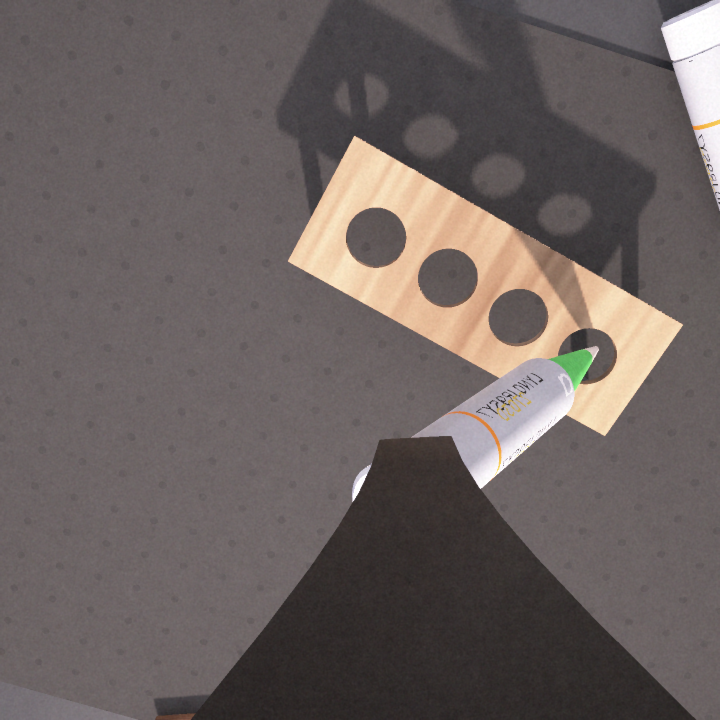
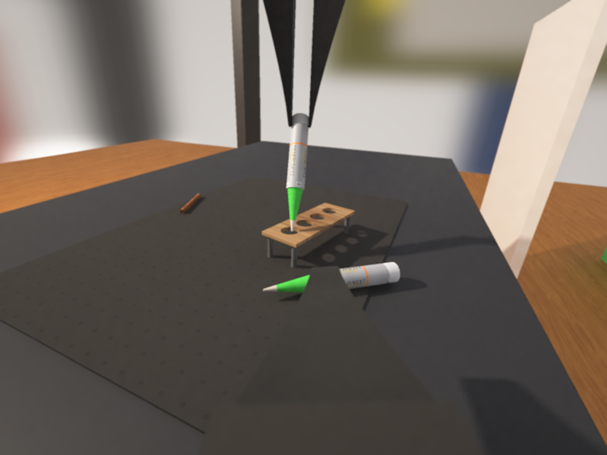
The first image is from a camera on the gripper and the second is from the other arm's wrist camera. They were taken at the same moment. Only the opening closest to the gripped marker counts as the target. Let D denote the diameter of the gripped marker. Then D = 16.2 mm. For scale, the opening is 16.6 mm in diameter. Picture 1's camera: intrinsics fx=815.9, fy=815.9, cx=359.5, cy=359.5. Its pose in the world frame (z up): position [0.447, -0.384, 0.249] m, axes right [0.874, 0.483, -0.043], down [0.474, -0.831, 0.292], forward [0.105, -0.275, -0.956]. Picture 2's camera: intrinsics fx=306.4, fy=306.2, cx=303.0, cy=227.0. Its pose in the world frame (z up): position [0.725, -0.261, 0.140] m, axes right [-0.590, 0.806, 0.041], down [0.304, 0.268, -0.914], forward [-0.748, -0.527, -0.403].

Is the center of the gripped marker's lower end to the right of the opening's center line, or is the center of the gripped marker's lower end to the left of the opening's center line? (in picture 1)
Right

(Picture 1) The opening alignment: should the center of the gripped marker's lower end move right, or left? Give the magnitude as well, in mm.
Left, 2.1 mm

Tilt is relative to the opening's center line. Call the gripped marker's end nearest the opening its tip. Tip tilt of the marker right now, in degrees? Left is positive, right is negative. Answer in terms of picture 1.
-32°

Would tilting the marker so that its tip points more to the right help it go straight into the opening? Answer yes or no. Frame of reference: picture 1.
no

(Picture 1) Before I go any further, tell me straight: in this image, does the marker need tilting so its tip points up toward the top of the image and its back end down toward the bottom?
No

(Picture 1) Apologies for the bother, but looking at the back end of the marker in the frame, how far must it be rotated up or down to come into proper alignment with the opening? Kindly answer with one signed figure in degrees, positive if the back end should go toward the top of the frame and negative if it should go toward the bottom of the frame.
+2°

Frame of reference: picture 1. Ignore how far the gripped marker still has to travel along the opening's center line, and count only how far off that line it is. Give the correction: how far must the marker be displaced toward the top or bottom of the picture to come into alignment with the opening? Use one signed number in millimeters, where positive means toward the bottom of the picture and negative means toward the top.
+2.5 mm

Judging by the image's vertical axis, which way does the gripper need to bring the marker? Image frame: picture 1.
Down
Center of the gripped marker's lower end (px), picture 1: (596, 348)
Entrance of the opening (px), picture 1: (587, 356)
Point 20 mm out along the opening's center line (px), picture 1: (604, 378)
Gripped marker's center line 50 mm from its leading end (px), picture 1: (523, 404)
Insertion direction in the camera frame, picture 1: [0.04, -0.29, 0.96]
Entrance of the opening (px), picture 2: (289, 230)
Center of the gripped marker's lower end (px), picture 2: (292, 231)
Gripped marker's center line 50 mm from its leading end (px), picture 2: (296, 177)
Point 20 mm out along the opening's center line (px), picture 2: (290, 209)
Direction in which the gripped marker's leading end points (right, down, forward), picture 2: [-0.07, 0.99, -0.14]
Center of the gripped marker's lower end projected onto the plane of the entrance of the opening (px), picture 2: (292, 231)
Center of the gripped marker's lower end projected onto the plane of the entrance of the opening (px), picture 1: (595, 348)
